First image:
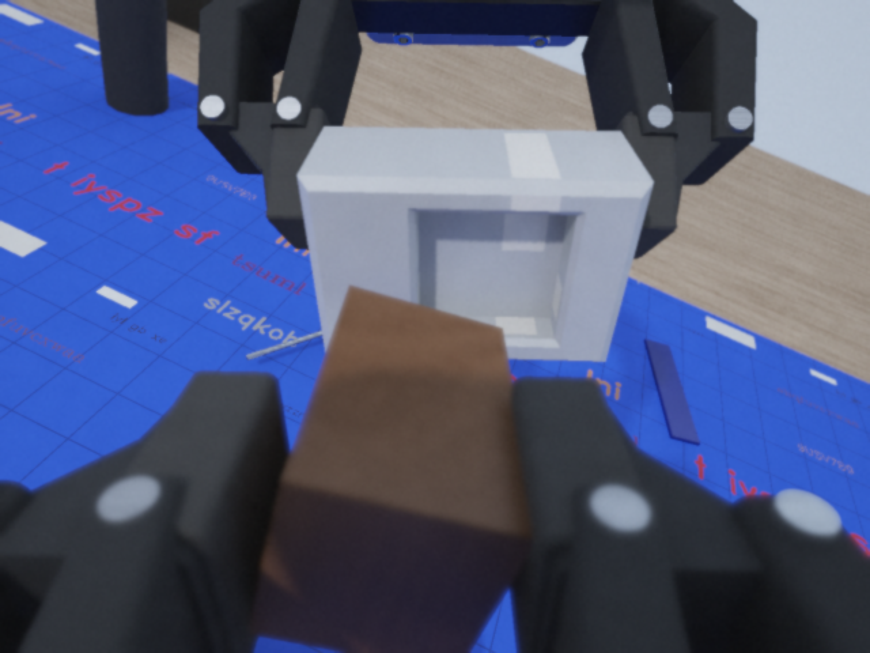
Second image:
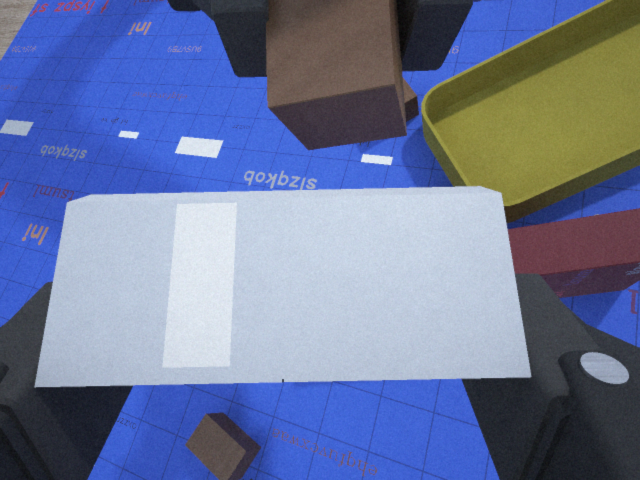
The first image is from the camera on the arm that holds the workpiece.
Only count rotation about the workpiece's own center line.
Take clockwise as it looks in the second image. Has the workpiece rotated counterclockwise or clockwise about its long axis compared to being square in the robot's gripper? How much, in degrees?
counterclockwise, 17°

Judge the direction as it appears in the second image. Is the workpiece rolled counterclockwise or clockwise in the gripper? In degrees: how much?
counterclockwise, 17°

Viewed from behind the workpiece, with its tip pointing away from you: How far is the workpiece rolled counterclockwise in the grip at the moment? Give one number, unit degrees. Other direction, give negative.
-17
